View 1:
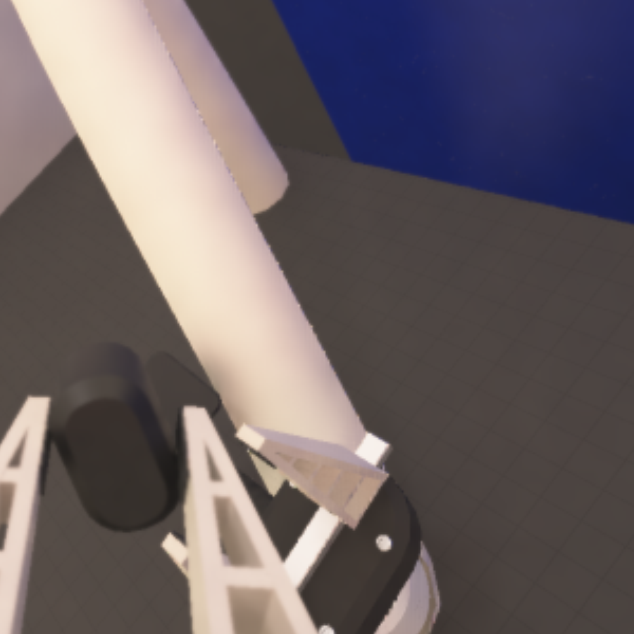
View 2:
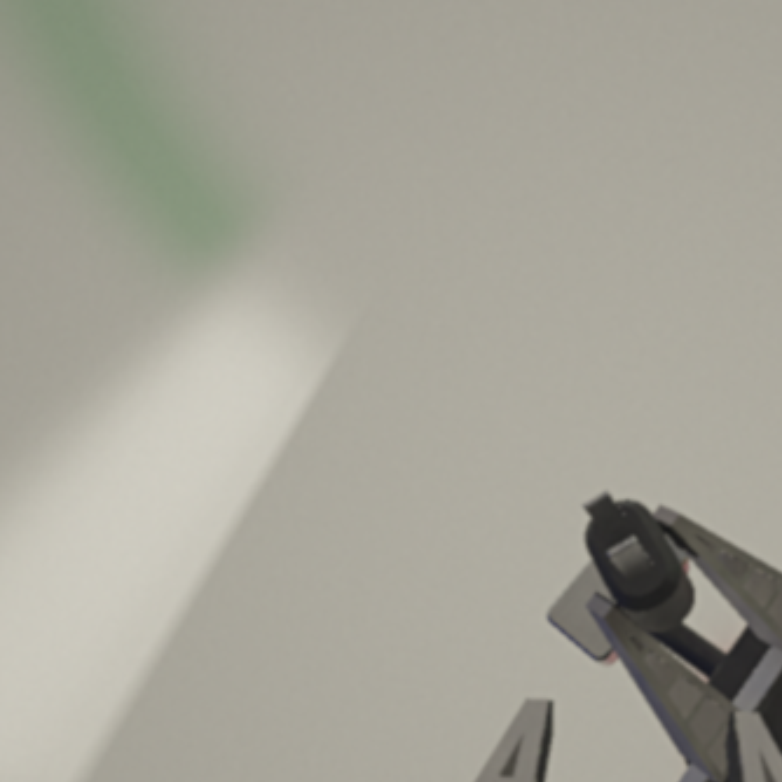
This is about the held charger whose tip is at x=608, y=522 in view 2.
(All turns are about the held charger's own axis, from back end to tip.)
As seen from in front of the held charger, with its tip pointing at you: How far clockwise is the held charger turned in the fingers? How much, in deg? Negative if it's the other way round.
25
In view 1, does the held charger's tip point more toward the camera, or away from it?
Away
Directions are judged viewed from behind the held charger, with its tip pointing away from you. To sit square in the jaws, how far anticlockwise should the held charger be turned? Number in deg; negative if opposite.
-25
